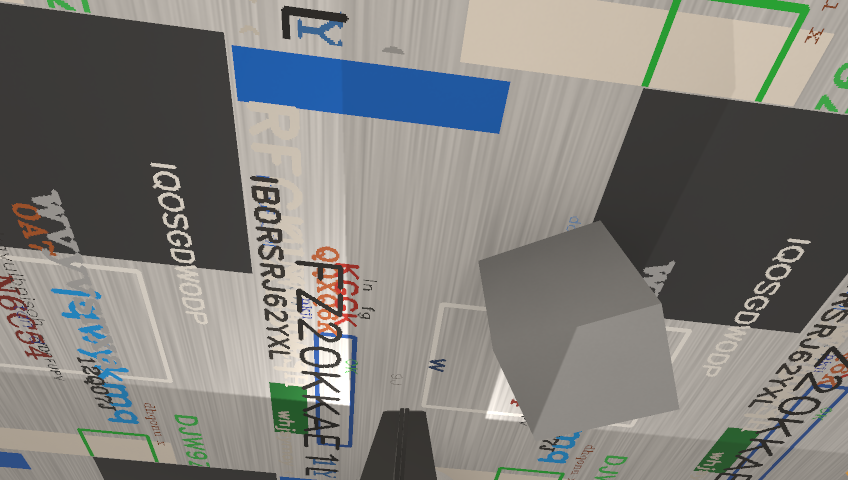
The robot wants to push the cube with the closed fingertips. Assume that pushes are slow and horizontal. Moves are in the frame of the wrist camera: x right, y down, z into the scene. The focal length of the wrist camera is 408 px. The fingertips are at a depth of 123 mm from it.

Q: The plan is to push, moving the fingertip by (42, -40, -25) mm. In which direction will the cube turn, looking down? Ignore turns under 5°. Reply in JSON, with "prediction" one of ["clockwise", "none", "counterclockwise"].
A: {"prediction": "clockwise"}

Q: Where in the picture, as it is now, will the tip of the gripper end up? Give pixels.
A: (575, 301)

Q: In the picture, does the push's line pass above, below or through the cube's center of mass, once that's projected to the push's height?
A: Above it
